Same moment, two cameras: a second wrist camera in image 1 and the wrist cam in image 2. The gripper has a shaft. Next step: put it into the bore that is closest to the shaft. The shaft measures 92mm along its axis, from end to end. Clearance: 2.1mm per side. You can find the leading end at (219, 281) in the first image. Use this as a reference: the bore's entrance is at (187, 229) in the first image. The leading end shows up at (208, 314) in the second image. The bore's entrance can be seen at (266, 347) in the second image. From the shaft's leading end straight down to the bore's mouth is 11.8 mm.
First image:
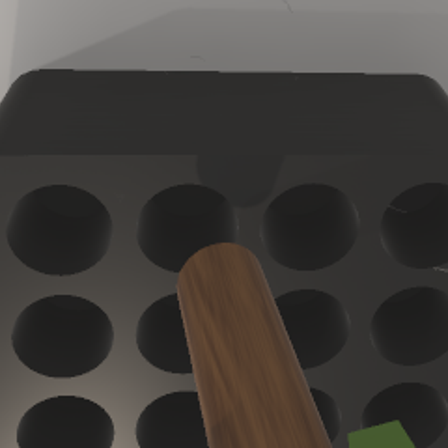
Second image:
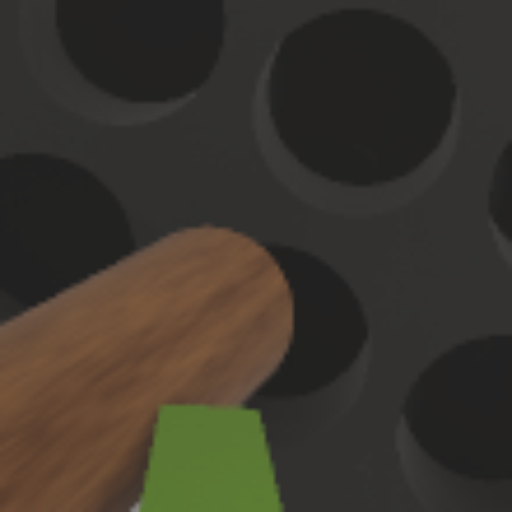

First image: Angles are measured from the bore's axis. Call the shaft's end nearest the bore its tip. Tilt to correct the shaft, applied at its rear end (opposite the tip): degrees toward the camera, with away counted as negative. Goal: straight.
-2°

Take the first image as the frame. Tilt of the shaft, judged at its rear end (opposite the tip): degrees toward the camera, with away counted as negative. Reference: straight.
2°

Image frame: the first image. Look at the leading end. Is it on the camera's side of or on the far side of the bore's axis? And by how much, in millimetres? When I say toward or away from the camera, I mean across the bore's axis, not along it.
far side, 3.8 mm

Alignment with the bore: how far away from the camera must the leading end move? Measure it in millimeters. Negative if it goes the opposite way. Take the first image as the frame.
-3.8

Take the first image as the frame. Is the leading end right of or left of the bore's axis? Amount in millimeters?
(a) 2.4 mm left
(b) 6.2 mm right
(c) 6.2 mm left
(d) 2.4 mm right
b

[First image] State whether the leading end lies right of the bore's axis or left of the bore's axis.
right
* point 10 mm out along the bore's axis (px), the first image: (186, 259)
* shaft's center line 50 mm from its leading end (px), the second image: (24, 447)
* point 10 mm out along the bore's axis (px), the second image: (259, 371)
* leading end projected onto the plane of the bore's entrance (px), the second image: (219, 289)
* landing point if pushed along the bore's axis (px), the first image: (218, 244)

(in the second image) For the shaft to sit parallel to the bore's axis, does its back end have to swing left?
no

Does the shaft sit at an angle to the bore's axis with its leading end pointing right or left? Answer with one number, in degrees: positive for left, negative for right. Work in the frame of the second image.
-9
